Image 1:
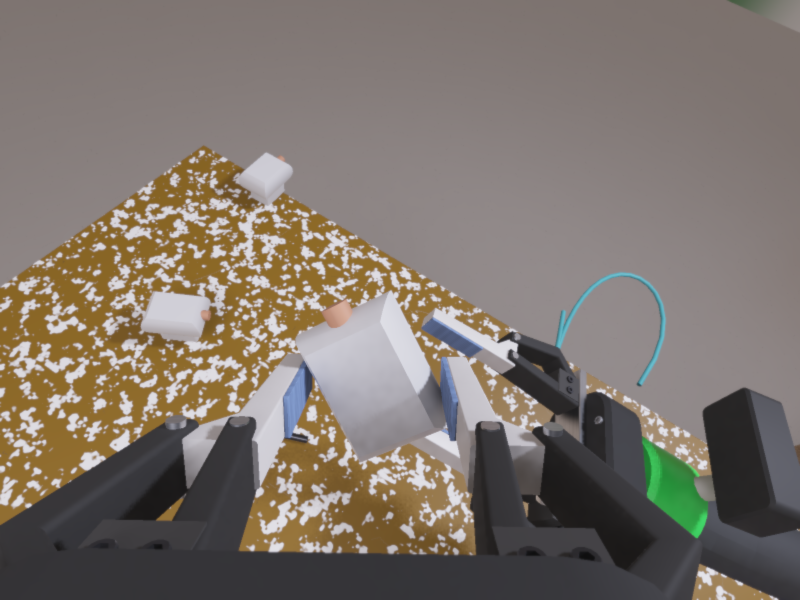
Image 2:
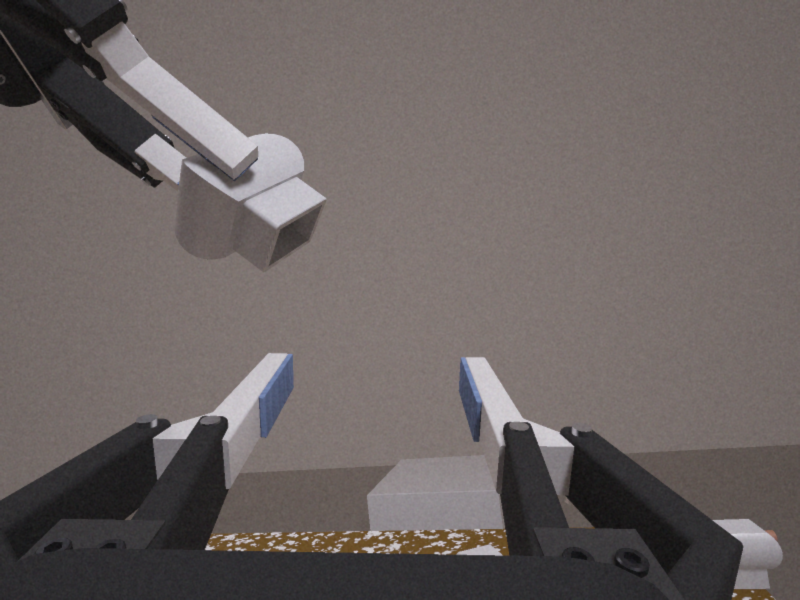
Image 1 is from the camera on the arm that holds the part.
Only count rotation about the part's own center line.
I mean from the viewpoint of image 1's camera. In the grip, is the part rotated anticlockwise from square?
Yes
